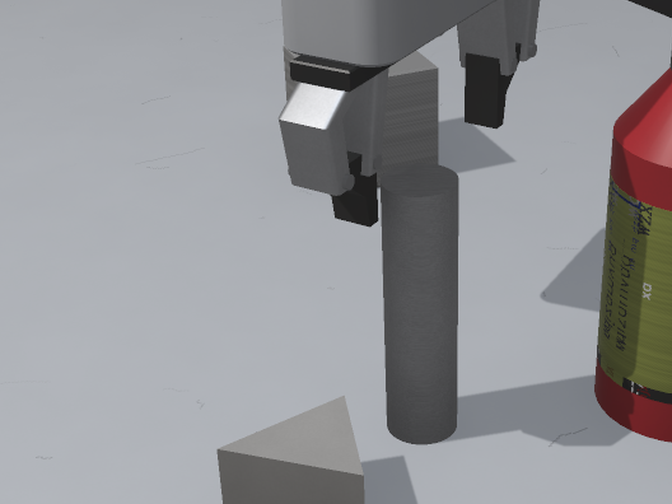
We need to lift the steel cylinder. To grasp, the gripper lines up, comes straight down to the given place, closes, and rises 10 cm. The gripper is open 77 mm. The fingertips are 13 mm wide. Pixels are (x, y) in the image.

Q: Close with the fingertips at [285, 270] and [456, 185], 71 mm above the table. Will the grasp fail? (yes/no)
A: yes
